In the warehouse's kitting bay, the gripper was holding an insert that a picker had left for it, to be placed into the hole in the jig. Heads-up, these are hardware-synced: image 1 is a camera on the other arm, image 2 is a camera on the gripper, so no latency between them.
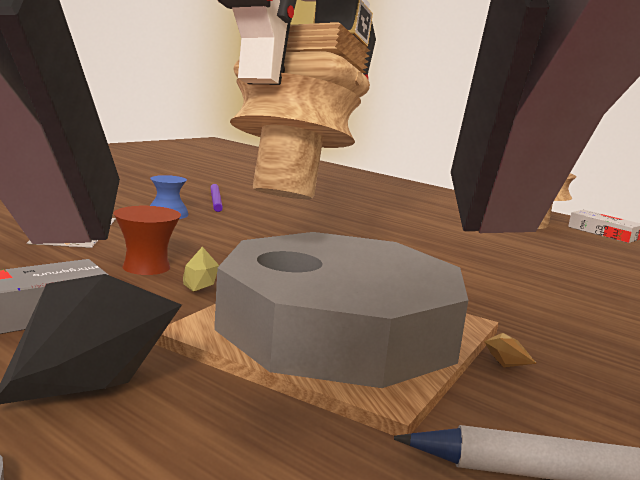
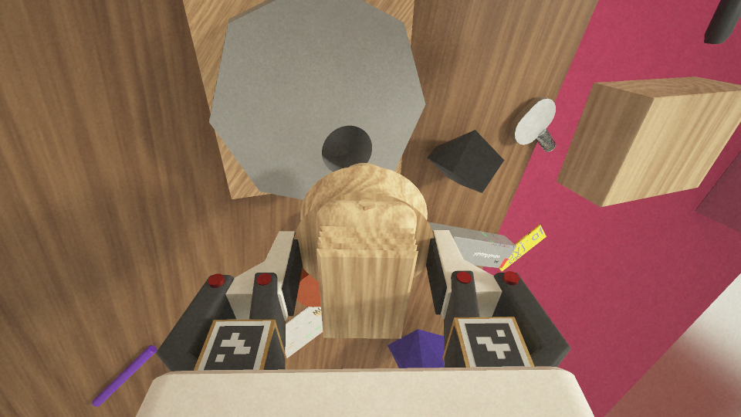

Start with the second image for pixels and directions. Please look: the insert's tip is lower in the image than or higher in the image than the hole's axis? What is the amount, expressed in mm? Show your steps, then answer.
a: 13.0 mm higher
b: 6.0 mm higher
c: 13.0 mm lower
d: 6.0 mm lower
Leading end at (363, 185), hole at (347, 151)
Gap along the axis ≈ 28.2 mm
Pushed straight in, it lands at (347, 161)
Its miss has a component of 10.3 px down in the image
Scale that way ≈ 1.72 px/mm
Offset = 10.3 / 1.72 = 6.0 mm
Answer: d
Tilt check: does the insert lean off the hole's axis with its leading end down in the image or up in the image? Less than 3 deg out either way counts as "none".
Up
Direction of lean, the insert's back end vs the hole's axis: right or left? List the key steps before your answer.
Leading end at (363, 185)
50 mm back along its center line: (364, 263)
If it were straight, that would be at (407, 248)
The difference has a component of 41.0 px left
At about 2.64 px/mm, that's 41.0 / 2.64 = 15.5 mm
Its back end leans asin(15.5 / 50) = 18° that way, so its leading end points right
Answer: Left
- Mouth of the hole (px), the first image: (289, 261)
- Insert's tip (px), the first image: (283, 193)
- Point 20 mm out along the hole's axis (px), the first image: (293, 215)
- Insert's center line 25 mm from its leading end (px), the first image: (292, 135)
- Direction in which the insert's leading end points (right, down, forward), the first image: [-0.15, 0.99, -0.04]
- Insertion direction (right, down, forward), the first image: [-0.09, 0.96, 0.28]
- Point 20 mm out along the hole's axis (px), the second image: (358, 166)
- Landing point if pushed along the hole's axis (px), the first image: (278, 258)
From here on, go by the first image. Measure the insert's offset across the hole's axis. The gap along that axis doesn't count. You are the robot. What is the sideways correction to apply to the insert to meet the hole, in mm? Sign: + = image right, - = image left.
+5.1 mm
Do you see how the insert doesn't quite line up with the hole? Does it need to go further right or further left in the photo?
It needs to go further right.
